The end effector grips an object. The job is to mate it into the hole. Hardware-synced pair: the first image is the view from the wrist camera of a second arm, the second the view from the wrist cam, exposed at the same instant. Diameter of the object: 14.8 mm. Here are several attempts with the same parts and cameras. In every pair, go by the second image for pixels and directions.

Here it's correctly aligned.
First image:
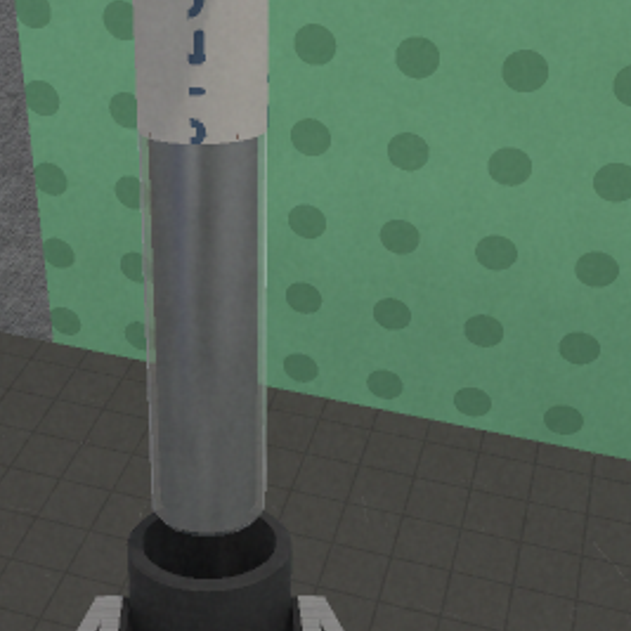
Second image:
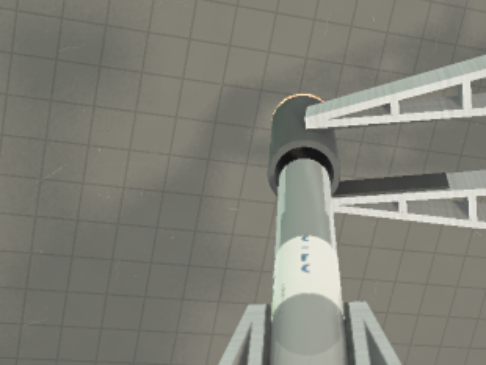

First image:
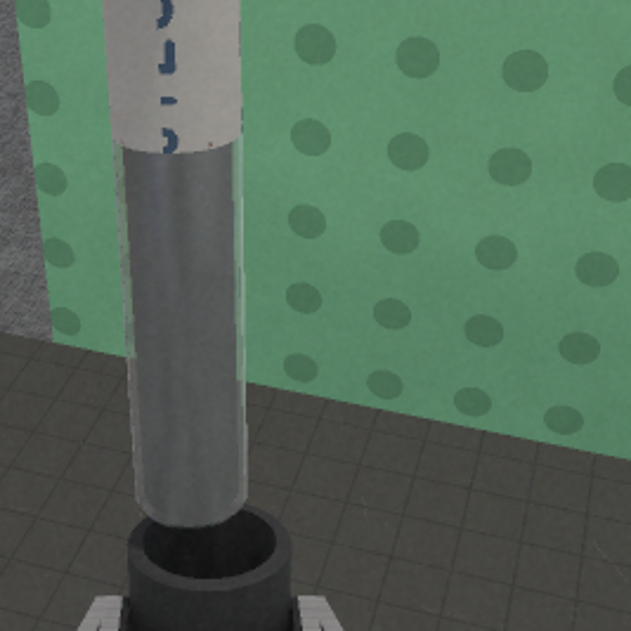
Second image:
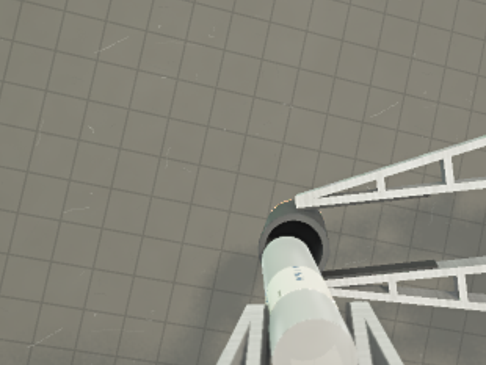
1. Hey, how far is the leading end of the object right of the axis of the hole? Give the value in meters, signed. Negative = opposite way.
-0.0021
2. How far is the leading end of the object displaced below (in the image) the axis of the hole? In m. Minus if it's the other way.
0.0025
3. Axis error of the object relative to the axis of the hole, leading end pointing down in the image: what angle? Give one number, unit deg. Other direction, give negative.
0
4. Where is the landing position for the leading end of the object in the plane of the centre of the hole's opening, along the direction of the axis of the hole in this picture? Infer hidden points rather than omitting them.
[286, 257]
